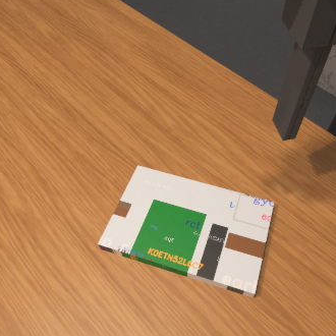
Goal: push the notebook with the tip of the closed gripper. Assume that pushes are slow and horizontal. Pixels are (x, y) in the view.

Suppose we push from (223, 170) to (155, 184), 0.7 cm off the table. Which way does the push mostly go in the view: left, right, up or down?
left

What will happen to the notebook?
It slides, and turns counterclockwise by about 15° (seen from above).
